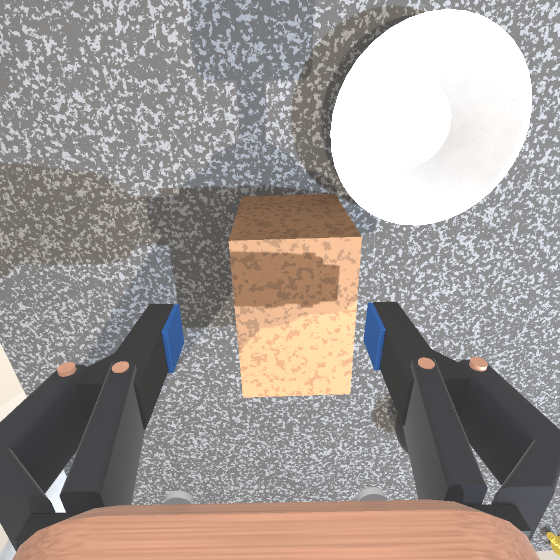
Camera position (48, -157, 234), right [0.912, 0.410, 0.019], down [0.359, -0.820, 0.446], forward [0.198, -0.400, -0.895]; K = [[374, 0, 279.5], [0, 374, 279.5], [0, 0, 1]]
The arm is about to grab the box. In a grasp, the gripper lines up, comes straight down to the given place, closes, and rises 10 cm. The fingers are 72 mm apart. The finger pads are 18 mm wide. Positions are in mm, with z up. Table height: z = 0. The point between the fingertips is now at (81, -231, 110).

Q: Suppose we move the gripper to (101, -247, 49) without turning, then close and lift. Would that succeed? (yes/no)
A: yes

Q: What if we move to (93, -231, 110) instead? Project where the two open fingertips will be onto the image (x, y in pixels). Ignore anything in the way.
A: (210, 333) and (391, 331)

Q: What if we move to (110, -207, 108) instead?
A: (275, 298) and (459, 296)

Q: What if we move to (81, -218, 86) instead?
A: (203, 269) and (367, 268)

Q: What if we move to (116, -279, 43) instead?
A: (236, 343) and (351, 342)
